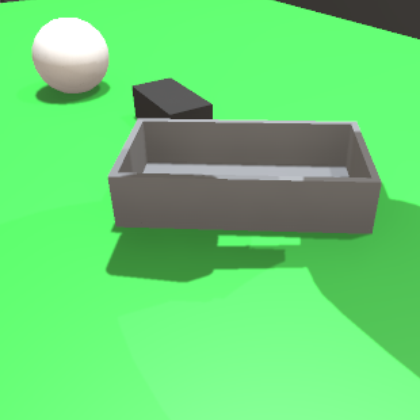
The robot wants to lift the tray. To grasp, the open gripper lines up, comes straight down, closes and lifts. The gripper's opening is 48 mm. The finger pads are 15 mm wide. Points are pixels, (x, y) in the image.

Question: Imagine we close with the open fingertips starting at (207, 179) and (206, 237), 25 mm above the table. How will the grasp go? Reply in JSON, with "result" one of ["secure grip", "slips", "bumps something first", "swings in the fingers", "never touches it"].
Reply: {"result": "secure grip"}
